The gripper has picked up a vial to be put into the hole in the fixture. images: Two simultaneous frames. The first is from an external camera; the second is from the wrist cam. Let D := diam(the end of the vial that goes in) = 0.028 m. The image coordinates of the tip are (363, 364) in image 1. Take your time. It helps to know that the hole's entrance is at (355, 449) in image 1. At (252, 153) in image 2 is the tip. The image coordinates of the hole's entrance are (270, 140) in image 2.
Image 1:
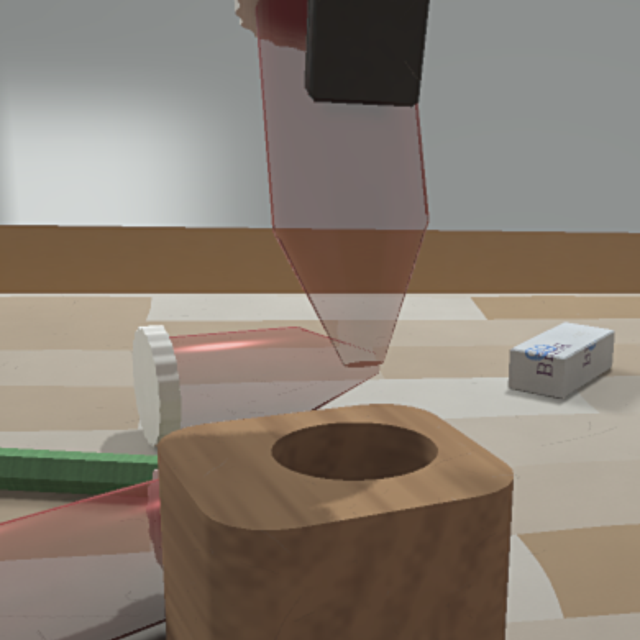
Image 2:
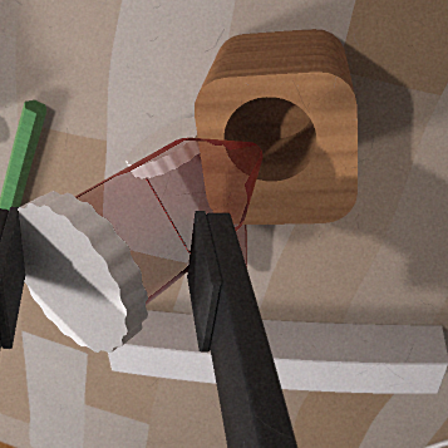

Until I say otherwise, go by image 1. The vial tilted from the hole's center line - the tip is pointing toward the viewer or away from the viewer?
toward
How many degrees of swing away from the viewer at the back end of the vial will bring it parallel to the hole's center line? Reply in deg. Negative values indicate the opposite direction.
-25
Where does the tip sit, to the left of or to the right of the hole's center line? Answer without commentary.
right
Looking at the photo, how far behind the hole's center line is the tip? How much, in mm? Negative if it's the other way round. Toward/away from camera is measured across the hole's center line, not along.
+4.9
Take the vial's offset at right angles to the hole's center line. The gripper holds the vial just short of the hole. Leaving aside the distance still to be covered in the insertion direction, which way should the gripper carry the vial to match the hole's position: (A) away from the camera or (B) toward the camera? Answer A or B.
B
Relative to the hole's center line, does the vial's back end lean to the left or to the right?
left
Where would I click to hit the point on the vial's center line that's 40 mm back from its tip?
(344, 146)
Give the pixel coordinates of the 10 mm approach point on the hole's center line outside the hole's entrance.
(356, 395)
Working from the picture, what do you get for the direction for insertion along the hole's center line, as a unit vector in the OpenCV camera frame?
[-0.05, 0.95, 0.30]
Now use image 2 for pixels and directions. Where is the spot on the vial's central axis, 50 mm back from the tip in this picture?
(135, 233)
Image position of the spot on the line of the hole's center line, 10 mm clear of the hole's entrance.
(267, 155)
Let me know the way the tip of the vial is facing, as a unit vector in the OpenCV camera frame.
[0.66, -0.36, 0.66]
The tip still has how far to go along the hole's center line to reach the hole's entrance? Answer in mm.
14.3 mm
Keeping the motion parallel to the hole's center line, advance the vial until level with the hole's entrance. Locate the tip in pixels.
(256, 132)
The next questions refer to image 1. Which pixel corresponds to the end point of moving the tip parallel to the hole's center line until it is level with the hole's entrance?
(362, 439)
